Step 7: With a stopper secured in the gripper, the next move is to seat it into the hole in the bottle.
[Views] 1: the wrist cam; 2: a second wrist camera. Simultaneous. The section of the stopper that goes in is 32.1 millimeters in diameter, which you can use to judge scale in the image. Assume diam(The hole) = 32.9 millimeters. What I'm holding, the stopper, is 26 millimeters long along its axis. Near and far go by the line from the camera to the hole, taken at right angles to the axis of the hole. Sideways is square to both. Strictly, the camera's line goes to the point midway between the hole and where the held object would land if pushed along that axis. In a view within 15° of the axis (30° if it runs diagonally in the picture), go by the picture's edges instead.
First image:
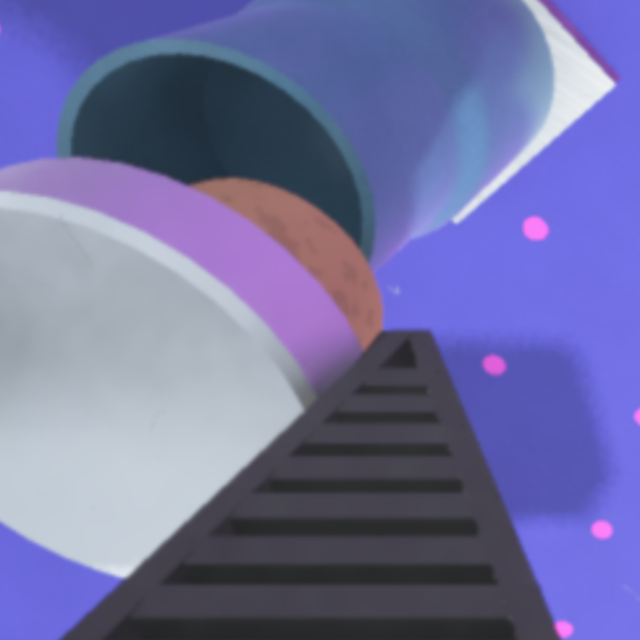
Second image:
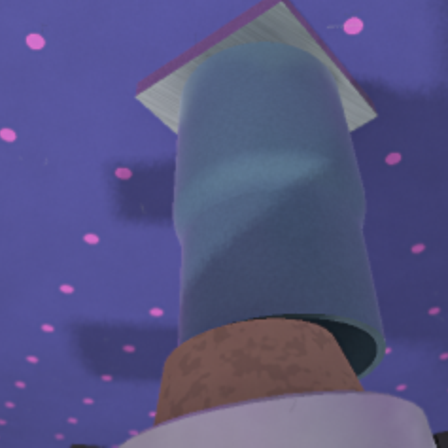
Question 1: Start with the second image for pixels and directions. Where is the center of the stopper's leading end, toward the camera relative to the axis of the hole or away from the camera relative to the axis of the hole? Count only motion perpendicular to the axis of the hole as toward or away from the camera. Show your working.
The second image: leading end at (251, 365), hole at (282, 364)
The first image: leading end at (270, 286), hole at (219, 194)
Let g be the gap along the axis, d the offset away from the second image's camera, and s the offset to the right in the second image
s ≈ -5.0 mm
In the second image it looks -0.2 mm out along the axis: 0.9 g + 0.43 d + 0.01 s = -0.2
In the first image it looks 11.3 mm across the axis (down is positive): -0.93 d - 0.36 s = 11.3
Solving: g = 4.7 mm, d = -10.2 mm
Answer: toward
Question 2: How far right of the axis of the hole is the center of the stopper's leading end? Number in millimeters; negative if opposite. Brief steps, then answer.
Leading end at (251, 365), hole at (282, 364)
Gap along the axis ≈ 4.7 mm
Pushed straight in, it lands at (250, 339)
Its miss has a component of 30.5 px left
Scale that way ≈ 6.08 px/mm
Offset = 30.5 / 6.08 = 5.0 mm
Answer: -5.0
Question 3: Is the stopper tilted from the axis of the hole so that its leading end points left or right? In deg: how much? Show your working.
Leading end at (251, 365)
10 mm back along its center line: (261, 420)
If it were straight, that would be at (254, 422)
The difference has a component of 7.2 px right
At about 6.91 px/mm, that's 7.2 / 6.91 = 1.0 mm
Its rear end leans asin(1.0 / 10) = 6° that way, so its leading end points left
Answer: left, 6°
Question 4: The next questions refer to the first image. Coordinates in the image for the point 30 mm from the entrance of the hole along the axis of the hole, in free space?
(16, 310)
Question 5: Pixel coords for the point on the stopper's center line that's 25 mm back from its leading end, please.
(103, 413)
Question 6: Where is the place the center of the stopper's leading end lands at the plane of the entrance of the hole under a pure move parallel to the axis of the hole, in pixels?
(291, 270)
